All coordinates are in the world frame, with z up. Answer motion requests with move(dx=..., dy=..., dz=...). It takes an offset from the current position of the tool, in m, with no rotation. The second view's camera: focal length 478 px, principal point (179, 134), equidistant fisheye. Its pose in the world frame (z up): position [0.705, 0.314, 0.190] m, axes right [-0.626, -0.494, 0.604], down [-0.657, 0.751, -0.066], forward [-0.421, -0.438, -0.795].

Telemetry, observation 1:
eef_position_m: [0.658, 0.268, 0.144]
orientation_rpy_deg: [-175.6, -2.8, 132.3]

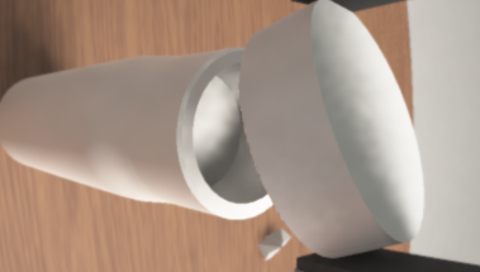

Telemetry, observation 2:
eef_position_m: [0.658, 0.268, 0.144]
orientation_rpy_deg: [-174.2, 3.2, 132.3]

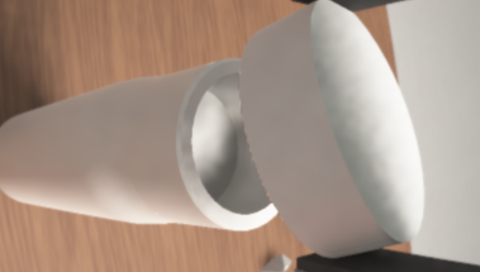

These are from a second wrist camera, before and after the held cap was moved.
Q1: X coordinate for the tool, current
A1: 0.658 m
